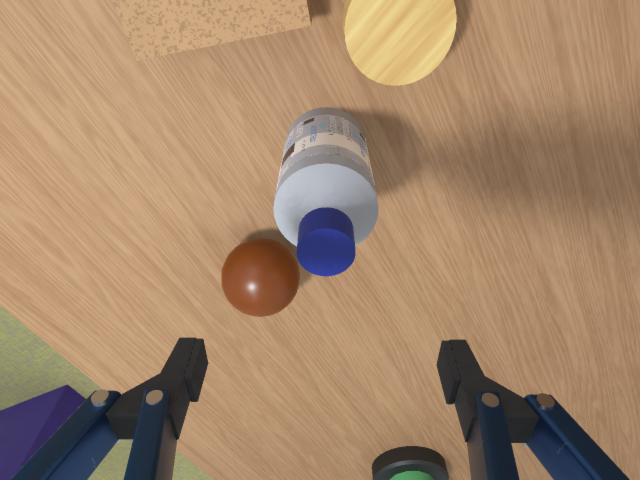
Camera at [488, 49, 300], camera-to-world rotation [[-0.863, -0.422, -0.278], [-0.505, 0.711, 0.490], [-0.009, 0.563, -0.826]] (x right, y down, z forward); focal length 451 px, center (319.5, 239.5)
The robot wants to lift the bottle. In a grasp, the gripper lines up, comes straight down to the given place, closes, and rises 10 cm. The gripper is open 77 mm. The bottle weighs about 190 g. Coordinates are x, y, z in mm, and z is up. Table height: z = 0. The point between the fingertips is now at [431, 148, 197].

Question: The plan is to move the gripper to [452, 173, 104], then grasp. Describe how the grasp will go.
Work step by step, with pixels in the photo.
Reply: Open fingertips: [187, 226] and [337, 227]
Their height above the table: 104 mm
Way in: a finger hits the bottle at [342, 243].
Answer: A finger hits the bottle on the way in.
